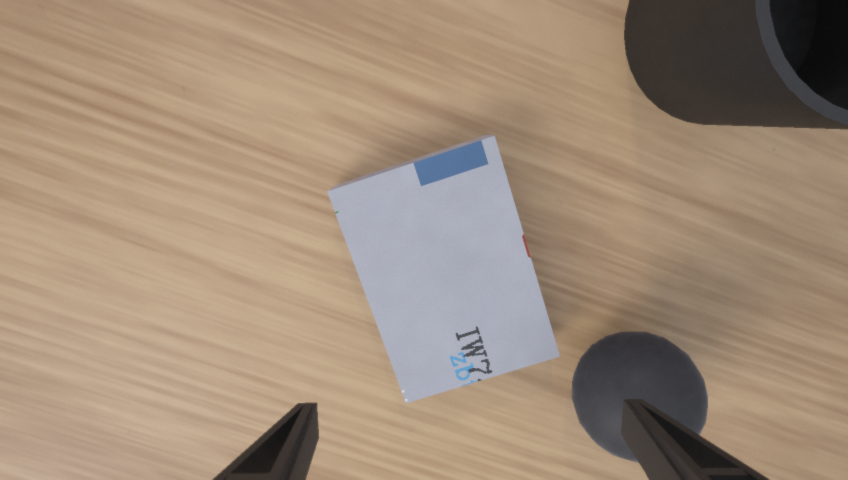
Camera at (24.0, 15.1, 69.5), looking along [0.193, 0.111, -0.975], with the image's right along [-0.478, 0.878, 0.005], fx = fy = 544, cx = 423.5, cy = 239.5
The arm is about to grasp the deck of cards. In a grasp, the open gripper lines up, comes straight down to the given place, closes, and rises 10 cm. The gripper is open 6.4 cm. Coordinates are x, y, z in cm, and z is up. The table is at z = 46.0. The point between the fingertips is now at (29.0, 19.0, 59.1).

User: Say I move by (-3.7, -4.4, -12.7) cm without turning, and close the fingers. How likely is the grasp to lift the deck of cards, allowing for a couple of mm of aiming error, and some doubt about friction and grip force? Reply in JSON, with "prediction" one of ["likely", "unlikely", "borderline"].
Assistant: {"prediction": "unlikely"}

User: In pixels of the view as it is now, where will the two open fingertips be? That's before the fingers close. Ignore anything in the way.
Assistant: (317, 137) and (471, 135)

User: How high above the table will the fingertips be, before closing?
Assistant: 0.4 cm

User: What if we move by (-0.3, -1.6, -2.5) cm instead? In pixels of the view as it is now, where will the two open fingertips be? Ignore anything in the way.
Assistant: (285, 328) and (539, 326)

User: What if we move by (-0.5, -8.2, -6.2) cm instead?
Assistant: (118, 179) and (329, 177)
